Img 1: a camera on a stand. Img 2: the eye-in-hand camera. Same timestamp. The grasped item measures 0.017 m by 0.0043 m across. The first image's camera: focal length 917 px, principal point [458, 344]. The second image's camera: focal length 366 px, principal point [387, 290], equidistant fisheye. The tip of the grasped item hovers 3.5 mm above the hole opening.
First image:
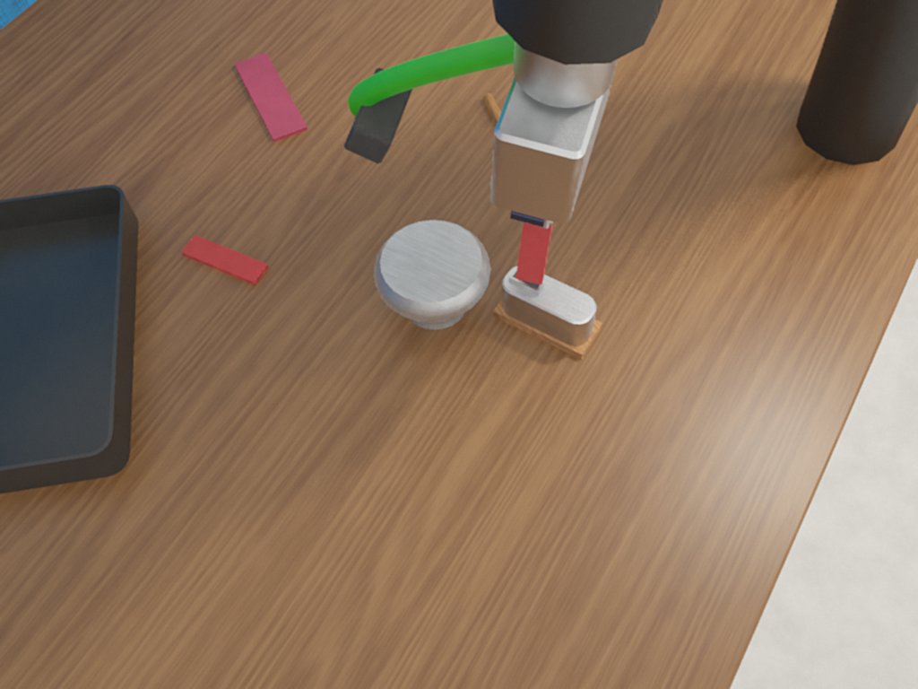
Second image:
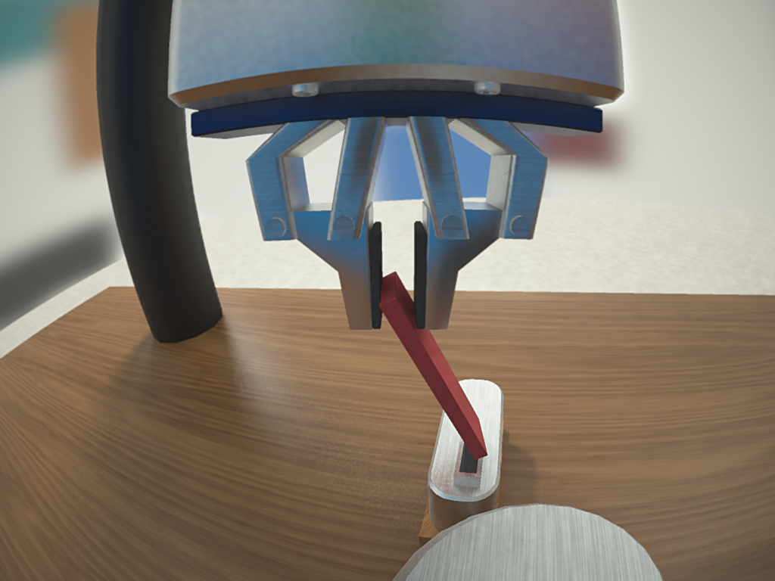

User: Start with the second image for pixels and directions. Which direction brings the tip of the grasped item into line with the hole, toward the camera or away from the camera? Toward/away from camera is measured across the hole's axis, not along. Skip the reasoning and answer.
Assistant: toward
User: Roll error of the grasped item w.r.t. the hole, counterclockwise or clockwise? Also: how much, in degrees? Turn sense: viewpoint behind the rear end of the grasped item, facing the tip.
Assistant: counterclockwise, 14.2°
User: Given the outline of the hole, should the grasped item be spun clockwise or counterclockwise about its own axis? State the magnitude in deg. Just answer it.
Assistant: clockwise, 14.2°
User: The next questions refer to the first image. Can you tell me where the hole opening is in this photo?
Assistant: [526, 279]
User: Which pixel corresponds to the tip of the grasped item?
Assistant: [529, 280]
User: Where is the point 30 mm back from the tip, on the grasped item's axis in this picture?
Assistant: [535, 239]
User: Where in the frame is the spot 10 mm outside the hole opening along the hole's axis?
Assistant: [527, 270]
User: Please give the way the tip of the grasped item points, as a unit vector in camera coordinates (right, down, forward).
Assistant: [-0.08, 0.79, 0.60]
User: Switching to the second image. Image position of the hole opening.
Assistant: [470, 451]
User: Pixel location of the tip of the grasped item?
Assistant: [477, 439]
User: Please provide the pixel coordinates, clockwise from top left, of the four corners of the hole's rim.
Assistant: [465, 431], [481, 432], [476, 473], [459, 472]
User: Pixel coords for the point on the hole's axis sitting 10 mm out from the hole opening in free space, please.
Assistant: [472, 431]
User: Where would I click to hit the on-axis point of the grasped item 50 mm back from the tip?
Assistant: [410, 324]
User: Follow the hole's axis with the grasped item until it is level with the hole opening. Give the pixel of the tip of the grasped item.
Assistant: [477, 445]
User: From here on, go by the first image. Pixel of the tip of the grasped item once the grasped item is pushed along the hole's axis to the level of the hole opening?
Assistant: [529, 283]
